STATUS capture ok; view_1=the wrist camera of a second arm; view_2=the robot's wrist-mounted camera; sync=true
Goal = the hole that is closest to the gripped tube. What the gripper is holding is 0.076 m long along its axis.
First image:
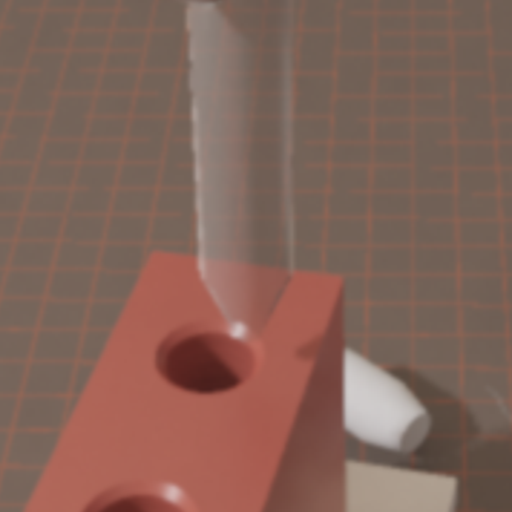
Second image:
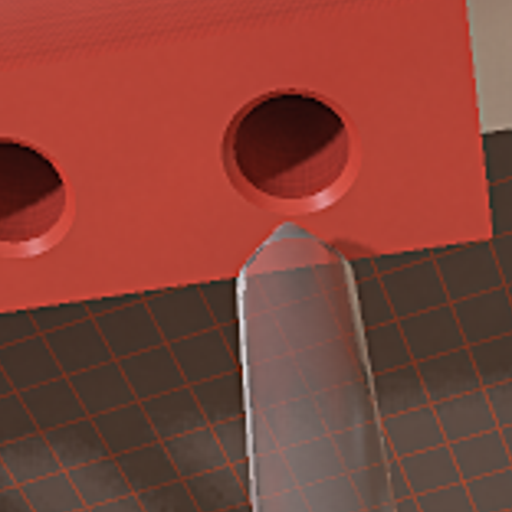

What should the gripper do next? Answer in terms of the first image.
Tilt the gripped tube's rear end 3° closer to the camera, pivoting on its tip. Move the gripped tube 4.9 mm left and 3.0 mm farther from the camera. Then push it straight in.
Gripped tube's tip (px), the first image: (248, 335)
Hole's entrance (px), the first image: (209, 355)
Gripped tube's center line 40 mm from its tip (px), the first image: (240, 40)
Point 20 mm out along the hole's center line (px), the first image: (198, 228)
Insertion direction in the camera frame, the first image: [0.01, 0.74, 0.67]
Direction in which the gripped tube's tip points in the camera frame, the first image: [-0.01, 0.78, 0.62]
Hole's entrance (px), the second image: (291, 153)
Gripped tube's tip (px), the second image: (289, 234)
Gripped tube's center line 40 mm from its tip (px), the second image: (322, 500)
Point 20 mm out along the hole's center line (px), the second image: (292, 261)
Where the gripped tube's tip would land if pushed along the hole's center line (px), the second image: (289, 205)
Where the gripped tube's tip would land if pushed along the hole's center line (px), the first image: (250, 369)
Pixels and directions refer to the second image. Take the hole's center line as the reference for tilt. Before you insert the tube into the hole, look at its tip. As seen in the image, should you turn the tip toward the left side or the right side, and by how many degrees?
The right side, 4 degrees
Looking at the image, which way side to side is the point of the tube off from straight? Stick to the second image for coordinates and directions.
Left
